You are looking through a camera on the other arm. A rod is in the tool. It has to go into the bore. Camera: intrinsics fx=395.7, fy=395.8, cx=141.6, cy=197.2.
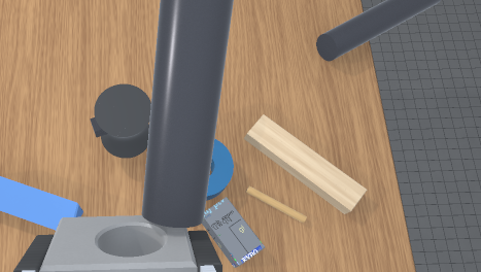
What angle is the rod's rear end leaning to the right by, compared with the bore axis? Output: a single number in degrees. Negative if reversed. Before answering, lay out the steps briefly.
Tip at [172, 216]
50 mm back along its center line: [187, 85]
If it were straight, that would be at [173, 85]
The difference has a component of 14.5 px to the right
At about 2.84 px/mm, that's 14.5 / 2.84 = 5.1 mm
Its rear end leans asin(5.1 / 50) = 6° that way, so its tip points to the left
=> 6
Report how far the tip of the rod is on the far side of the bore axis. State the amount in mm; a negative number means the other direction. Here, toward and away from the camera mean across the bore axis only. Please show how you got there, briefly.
Tip at [172, 216], bore at [131, 238]
Gap along the axis ≈ 2.8 mm
Pushed straight in, it lands at [172, 222]
Its miss has a component of 15.2 px further from the camera
Scale that way ≈ 1.19 px/mm
Offset = 15.2 / 1.19 = 12.8 mm
=> 12.8
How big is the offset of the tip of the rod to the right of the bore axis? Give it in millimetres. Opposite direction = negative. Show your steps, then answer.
Tip at [172, 216], bore at [131, 238]
Gap along the axis ≈ 2.8 mm
Pushed straight in, it lands at [172, 222]
Its miss has a component of 41.5 px to the right
Scale that way ≈ 2.6 px/mm
Offset = 41.5 / 2.6 = 16.0 mm
=> 16.0
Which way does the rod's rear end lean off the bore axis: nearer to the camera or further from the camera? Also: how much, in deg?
5 degrees further
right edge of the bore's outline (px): [164, 237]
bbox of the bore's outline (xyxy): [97, 223, 164, 255]
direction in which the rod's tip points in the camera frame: [-0.08, 0.95, 0.30]
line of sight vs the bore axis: 62 degrees
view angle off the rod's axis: 70 degrees
